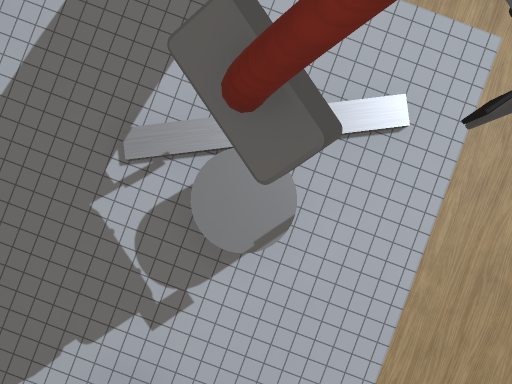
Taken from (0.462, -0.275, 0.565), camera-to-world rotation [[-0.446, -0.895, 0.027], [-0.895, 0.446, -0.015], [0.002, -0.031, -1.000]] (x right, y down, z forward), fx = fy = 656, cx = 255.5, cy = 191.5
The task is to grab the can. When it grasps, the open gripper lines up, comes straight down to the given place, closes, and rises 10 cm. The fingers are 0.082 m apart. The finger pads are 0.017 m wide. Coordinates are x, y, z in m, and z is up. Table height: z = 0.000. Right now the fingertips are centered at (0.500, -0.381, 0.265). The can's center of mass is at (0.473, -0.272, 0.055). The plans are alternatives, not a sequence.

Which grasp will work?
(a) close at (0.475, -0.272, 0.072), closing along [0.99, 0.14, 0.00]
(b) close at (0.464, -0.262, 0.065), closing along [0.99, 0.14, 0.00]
(a)

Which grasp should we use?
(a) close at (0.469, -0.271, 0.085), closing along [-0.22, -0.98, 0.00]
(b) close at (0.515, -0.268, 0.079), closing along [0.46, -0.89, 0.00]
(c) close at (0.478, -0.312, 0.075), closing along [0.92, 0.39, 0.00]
(a)

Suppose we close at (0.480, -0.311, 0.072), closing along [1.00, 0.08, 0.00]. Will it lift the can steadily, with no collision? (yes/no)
no

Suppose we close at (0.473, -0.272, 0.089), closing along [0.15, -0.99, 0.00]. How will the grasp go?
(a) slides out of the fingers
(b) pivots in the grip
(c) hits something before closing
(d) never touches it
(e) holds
e

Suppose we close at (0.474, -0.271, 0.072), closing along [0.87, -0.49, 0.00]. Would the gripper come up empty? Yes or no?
No

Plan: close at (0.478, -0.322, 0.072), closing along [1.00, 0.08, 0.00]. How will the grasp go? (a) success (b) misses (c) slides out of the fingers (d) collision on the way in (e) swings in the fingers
b
